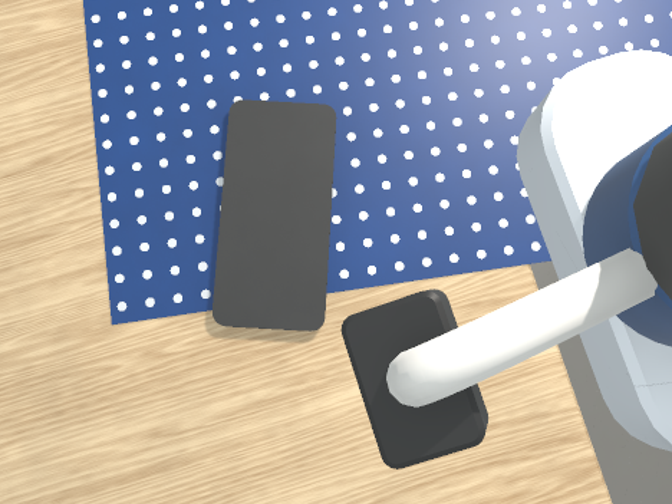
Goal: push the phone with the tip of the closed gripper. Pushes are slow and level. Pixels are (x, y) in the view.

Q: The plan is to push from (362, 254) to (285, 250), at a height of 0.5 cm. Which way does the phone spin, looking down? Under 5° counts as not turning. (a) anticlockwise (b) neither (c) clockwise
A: c
